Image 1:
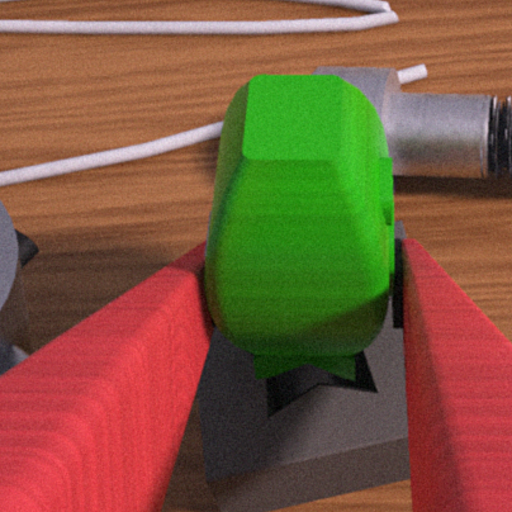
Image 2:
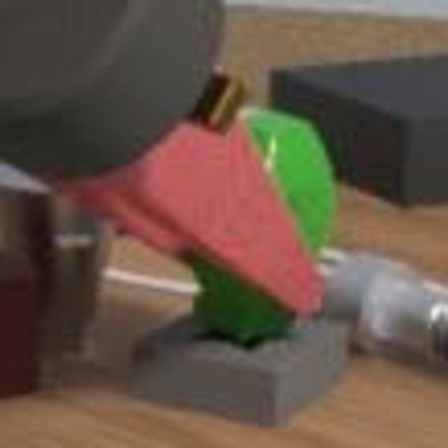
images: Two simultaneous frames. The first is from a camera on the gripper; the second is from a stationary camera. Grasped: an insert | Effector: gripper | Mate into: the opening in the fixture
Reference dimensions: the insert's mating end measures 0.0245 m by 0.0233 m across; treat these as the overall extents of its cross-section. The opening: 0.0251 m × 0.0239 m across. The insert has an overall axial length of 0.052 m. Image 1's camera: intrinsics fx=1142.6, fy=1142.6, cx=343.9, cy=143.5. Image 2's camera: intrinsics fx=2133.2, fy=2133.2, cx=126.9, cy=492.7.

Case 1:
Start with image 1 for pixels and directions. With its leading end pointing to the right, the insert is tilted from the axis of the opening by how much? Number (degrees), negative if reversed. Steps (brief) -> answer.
Leading end at (309,335)
50 mm back along its center line: (294,124)
If it were straight, that would be at (248,131)
The difference has a component of 46.6 px to the right
At about 7.78 px/mm, that's 46.6 / 7.78 = 6.0 mm
Its upper end leans asin(6.0 / 50) = 7° that way, so its leading end points to the left
Final answer: -7
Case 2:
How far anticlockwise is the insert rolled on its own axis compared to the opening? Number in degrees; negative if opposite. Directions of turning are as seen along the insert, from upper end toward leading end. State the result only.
-11
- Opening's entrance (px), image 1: (311,340)
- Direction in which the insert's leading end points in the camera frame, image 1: [0.01, 0.67, 0.74]
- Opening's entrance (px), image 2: (241,333)
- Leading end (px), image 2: (241,328)
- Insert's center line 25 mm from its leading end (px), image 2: (256,230)
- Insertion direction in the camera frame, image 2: [-0.01, 0.92, 0.38]
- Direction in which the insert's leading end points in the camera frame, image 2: [-0.11, 0.89, 0.44]
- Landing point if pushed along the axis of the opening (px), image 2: (241,333)
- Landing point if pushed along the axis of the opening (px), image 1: (310,339)
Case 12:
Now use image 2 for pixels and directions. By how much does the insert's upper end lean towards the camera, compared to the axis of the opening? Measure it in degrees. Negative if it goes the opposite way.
3
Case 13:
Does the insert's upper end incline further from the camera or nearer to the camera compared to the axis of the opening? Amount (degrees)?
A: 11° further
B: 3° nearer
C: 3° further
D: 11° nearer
B
